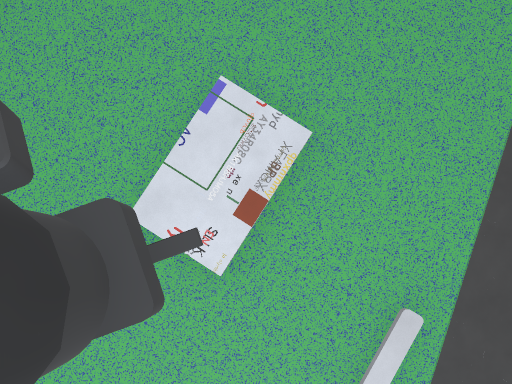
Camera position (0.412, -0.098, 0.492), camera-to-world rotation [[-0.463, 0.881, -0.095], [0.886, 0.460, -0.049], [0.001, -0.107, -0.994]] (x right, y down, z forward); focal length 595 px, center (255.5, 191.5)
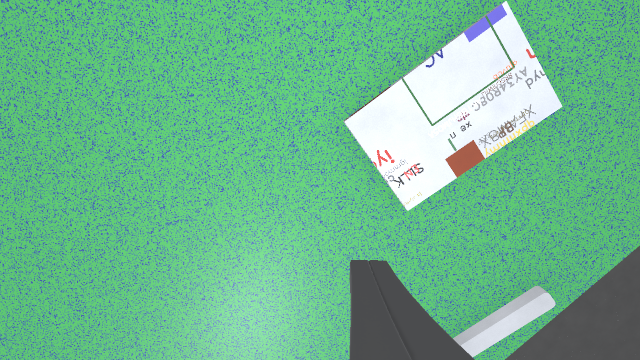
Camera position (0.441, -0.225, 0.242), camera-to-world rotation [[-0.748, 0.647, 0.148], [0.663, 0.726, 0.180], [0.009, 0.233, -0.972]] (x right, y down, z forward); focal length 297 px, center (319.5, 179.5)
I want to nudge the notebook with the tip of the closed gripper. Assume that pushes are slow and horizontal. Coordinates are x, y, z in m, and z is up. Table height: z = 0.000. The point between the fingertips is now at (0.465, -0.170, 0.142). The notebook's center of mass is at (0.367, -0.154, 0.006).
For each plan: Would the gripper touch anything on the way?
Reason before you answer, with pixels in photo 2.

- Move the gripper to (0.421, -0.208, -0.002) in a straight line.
Path of the gripper's tip: (367, 268) to (350, 108)
Height above the table: 0.142 m to -0.002 m
After 0.141 m, a finger hits the notebook at (352, 120).
Answer: Yes.
